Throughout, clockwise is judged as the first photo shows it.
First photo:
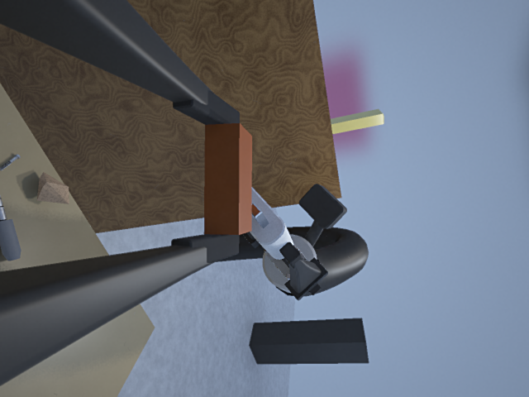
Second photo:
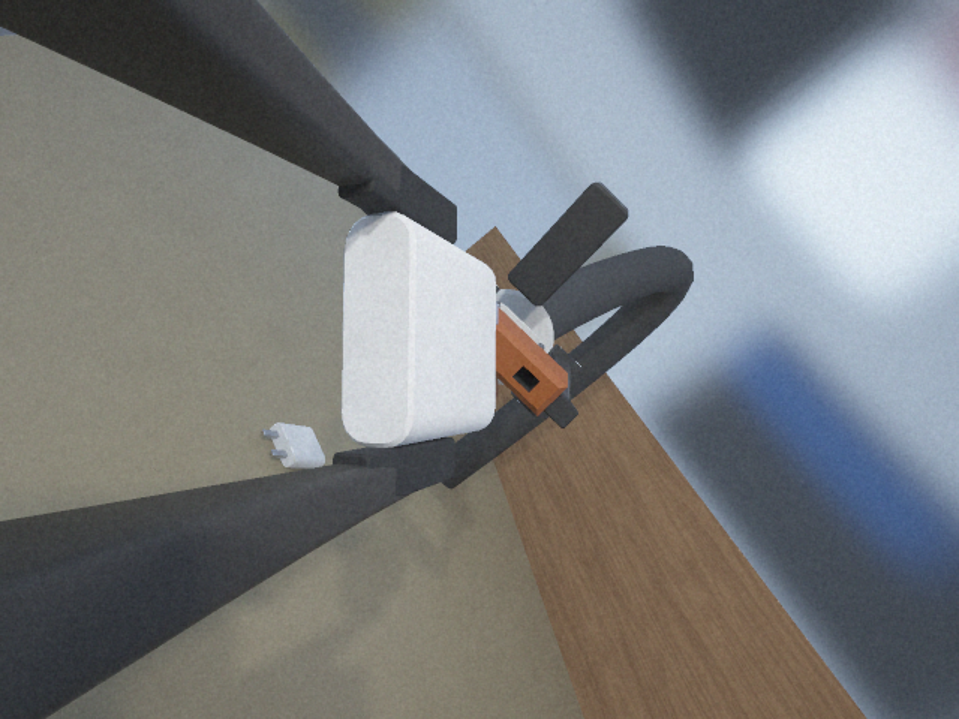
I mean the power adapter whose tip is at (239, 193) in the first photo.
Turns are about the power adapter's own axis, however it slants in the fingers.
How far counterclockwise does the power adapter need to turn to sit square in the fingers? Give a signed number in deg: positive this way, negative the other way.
0.0
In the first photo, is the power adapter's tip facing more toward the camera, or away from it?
toward
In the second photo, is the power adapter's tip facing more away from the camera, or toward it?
away
